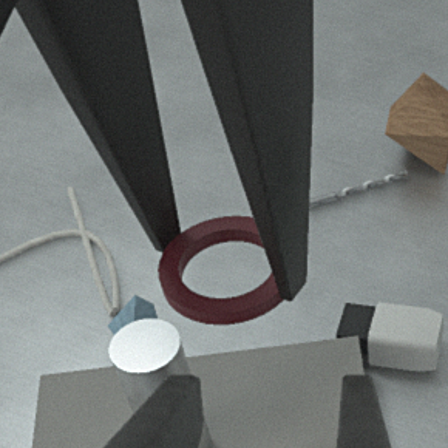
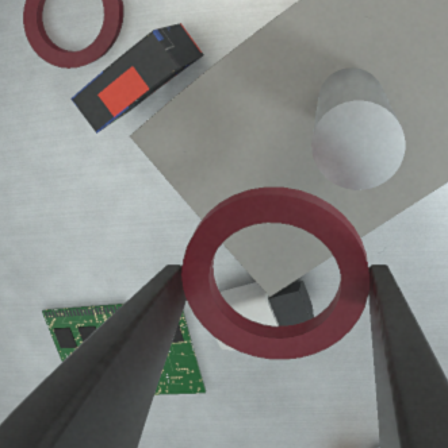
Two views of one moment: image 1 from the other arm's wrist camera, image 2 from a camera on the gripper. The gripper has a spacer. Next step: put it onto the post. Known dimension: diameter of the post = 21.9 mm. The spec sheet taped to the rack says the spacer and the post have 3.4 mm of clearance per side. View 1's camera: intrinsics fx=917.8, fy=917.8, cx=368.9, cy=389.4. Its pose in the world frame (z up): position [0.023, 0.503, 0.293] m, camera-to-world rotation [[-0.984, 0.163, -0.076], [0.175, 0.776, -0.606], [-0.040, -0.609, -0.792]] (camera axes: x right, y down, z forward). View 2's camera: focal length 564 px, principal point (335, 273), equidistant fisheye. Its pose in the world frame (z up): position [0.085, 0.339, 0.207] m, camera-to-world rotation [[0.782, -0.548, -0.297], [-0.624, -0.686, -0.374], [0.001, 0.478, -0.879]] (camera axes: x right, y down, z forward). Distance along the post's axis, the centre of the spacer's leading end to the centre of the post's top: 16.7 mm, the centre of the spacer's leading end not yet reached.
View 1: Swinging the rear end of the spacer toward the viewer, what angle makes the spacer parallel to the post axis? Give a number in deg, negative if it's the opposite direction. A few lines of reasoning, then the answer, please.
If it were straight, the spacer would be seen about 46° from end-on
It's seen about 46° from end-on
Its rear end leans 46 - 46 = 0°
=> 0

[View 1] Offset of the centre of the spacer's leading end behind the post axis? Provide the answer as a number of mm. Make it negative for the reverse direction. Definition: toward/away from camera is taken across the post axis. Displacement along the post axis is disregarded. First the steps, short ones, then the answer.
View 1: leading end at (229, 274), post at (144, 345)
View 2: leading end at (276, 272), post at (358, 146)
Let g be the gap along the axis, d the offset away from view 1's camera, and s the offset to the right in view 1
s ≈ 30.6 mm
In view 1 it looks 12.0 mm out along the axis: 0.68 g + 0.73 d - 0.06 s = 12.0
In view 2 it looks -22.1 mm across the axis (right is positive): 0.62 d - 0.79 s = -22.1
Solving: g = 16.8 mm, d = 3.3 mm
=> +3.3

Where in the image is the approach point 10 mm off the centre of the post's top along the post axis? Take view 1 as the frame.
(136, 323)

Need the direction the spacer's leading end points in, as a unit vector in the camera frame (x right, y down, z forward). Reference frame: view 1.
[0.04, 0.61, 0.79]

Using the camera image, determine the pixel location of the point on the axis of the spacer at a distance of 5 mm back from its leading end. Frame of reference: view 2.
(274, 283)

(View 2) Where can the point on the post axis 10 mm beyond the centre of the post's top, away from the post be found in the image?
(360, 158)

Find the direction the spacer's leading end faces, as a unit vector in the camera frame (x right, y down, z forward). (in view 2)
[0.00, -0.48, 0.88]

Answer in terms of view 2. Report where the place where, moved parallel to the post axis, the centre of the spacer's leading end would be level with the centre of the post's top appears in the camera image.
(282, 241)

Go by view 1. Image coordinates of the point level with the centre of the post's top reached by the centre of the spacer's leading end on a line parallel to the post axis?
(238, 312)

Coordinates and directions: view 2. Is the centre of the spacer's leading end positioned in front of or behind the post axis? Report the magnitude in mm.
behind, 25.9 mm
